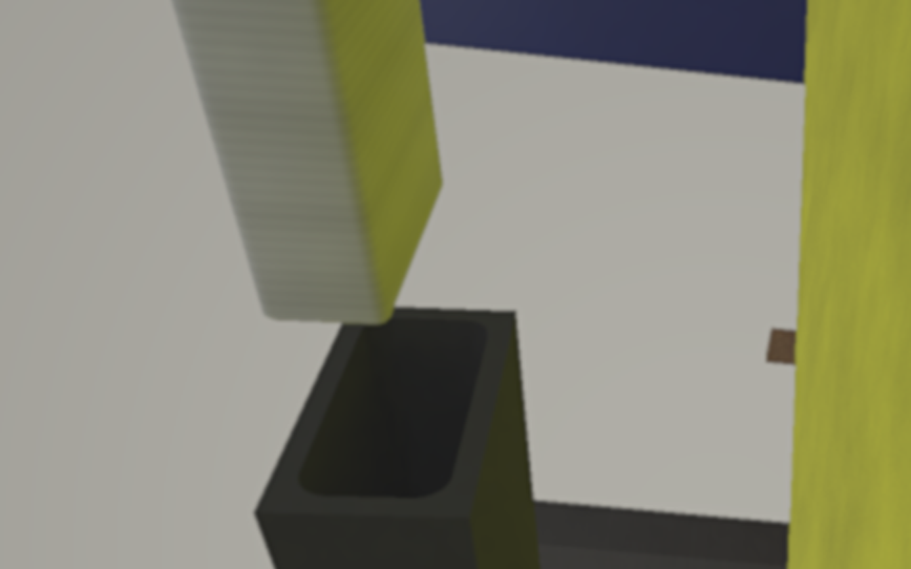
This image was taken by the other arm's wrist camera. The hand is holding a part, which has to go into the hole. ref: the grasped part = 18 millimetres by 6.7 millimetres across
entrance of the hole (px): [402, 398]
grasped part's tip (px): [363, 245]
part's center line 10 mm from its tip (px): [328, 68]
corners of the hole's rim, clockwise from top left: [367, 316], [492, 321], [446, 499], [289, 495]
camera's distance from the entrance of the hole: 7.1 cm
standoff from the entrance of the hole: 11.9 mm
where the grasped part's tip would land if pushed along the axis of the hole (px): [397, 407]
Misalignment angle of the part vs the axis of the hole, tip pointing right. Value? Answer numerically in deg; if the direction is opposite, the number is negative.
0
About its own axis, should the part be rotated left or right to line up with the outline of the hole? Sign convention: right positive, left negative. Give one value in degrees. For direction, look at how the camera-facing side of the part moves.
0
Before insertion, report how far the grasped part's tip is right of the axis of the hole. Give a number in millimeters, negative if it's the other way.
-0.5
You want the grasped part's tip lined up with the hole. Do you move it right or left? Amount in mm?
right, 0.5 mm
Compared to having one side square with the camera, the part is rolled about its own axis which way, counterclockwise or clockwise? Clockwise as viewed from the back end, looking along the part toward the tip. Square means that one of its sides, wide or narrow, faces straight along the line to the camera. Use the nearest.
clockwise
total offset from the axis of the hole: 1.1 mm
